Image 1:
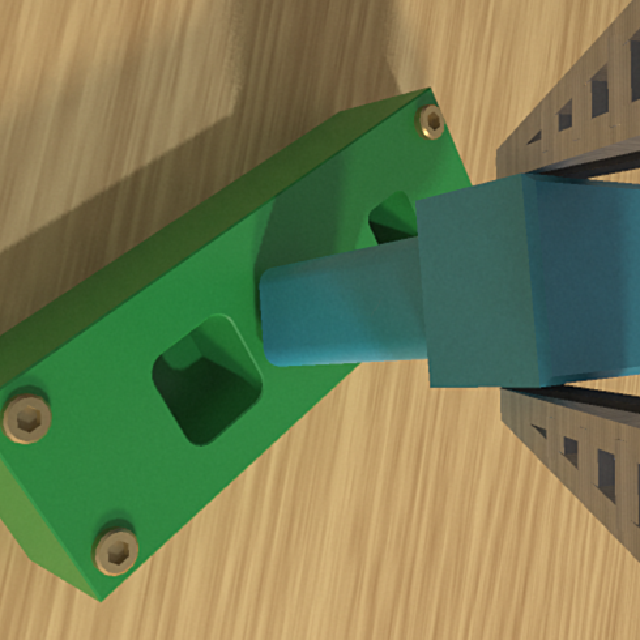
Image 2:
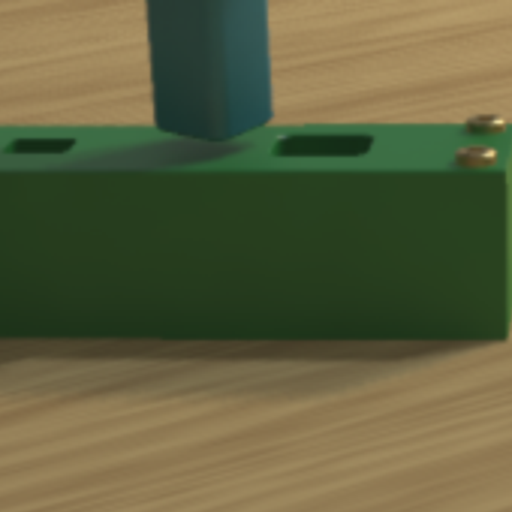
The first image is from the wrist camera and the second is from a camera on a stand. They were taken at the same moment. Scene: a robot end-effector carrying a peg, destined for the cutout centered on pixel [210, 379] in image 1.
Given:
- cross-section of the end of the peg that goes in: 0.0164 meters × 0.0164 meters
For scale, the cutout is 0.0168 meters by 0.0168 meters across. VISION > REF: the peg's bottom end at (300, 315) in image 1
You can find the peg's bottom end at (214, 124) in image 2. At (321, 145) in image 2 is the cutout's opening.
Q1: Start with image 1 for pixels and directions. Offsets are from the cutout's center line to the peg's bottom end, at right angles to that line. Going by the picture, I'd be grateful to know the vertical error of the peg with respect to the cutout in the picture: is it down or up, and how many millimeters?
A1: Up, 11.3 mm
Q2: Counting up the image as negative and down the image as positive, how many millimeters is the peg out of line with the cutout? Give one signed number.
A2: -11.3 mm
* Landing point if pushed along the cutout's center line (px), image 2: (215, 145)
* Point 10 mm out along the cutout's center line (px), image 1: (245, 383)
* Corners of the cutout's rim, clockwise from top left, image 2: (279, 134), (375, 134), (365, 156), (266, 156)
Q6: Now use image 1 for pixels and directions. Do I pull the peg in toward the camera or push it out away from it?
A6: Pull it in toward the camera, 14.6 mm.
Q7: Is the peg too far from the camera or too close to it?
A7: Too far from the camera, by 14.6 mm.
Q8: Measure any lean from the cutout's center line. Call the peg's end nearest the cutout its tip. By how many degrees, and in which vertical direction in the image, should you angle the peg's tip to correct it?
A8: 4° up
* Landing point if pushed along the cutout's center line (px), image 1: (287, 315)
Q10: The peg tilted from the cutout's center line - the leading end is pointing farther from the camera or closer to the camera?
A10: Farther
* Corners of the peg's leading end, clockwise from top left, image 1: (259, 271), (333, 271), (339, 357), (265, 363)
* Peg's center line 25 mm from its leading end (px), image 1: (397, 303)
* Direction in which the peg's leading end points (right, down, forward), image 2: [0.04, 0.85, 0.52]
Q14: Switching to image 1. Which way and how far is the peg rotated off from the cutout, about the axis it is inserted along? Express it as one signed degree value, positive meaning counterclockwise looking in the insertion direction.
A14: -31°
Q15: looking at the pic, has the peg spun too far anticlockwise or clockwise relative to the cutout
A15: clockwise
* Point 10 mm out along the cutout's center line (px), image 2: (319, 86)
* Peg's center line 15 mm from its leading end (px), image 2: (208, 37)
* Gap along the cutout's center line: 0.36 cm
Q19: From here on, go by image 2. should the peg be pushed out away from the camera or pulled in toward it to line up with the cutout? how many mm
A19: pulled in toward the camera, 2.5 mm
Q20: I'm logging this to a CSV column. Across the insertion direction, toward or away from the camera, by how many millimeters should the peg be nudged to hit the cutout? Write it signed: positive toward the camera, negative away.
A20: 2.5
